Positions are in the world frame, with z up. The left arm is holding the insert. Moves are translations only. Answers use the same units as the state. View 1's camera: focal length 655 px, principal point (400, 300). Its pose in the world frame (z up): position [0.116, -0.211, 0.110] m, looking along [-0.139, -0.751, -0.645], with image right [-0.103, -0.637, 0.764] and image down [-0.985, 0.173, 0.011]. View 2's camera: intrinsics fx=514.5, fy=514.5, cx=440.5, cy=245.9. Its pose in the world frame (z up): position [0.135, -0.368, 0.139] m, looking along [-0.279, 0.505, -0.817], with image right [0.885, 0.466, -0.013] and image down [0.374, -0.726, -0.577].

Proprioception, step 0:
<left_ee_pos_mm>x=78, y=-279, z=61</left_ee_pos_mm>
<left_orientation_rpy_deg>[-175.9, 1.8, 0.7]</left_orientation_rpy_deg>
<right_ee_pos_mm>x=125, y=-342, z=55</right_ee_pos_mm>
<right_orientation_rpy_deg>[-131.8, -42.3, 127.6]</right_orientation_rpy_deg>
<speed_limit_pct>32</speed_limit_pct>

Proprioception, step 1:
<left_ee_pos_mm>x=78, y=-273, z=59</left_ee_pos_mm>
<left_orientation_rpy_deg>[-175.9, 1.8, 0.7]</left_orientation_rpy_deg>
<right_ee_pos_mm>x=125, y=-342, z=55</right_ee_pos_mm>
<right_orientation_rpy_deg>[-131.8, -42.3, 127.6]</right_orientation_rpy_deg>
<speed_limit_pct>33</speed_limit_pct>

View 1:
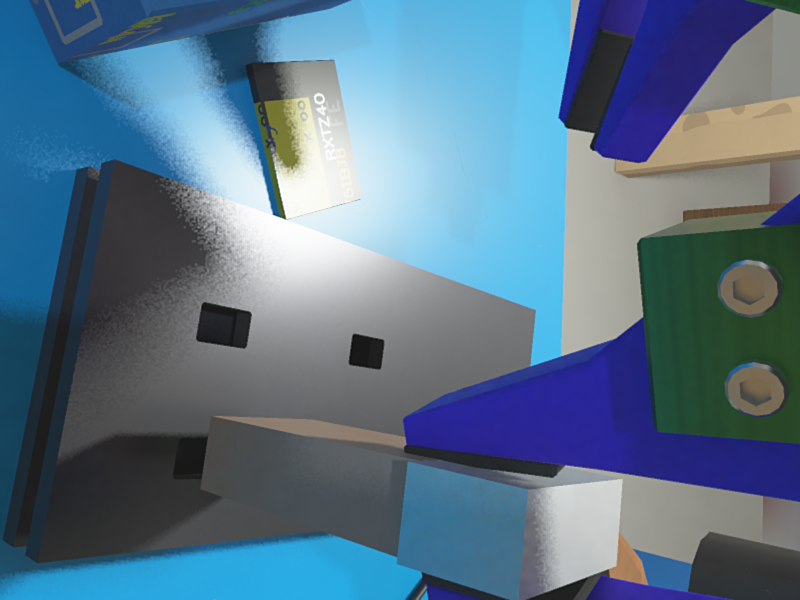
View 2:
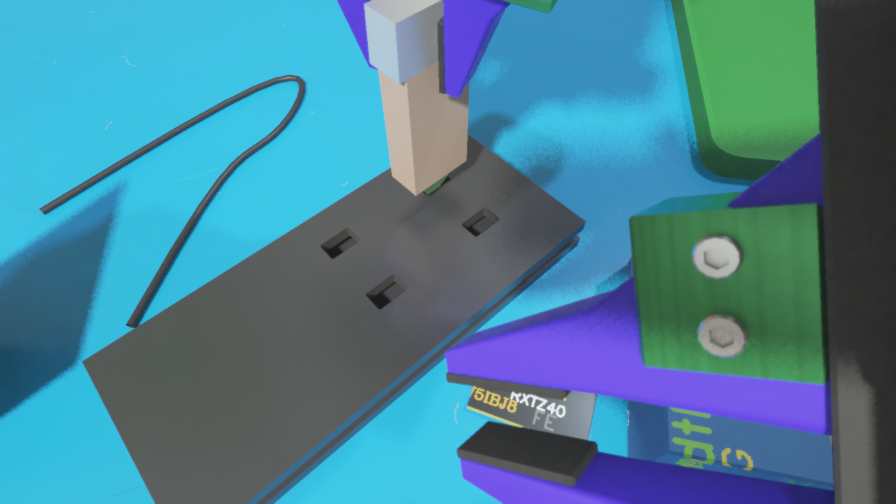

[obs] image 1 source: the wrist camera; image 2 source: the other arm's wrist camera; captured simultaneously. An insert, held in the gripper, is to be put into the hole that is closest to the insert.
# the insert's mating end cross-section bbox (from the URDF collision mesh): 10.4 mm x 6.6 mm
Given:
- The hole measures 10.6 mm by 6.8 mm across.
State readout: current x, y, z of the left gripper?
x=78, y=-273, z=59

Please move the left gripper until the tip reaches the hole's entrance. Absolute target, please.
x=76, y=-269, z=57
